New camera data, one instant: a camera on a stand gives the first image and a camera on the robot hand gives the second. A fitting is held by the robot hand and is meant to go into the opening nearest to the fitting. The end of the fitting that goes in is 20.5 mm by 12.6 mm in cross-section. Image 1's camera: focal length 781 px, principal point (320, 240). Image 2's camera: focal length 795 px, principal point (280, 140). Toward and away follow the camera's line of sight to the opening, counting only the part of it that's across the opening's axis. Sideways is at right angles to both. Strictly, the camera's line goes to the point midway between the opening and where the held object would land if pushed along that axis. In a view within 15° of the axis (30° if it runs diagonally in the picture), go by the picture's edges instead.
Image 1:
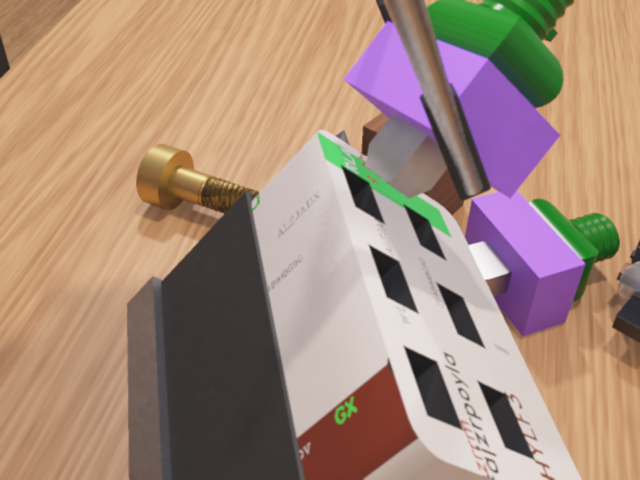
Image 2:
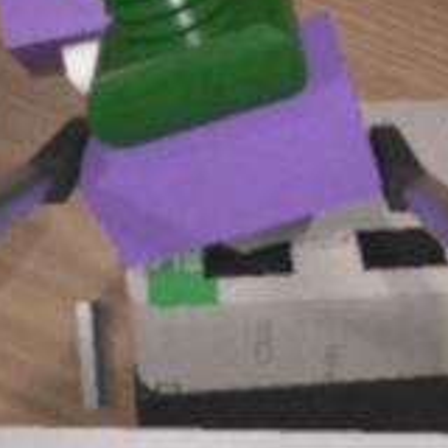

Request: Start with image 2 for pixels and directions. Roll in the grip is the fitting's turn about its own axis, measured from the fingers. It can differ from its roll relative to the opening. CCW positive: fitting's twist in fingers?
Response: +5°

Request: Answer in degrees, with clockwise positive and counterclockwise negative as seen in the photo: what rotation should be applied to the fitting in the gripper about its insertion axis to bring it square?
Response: +5°

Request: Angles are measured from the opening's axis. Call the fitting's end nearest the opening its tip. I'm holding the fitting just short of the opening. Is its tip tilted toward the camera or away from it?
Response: Toward the camera.

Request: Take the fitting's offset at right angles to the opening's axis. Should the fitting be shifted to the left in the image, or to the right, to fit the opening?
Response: It should be shifted to the left.

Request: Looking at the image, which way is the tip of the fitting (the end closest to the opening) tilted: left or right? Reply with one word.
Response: right

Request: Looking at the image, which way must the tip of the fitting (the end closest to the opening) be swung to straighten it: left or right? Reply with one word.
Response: left
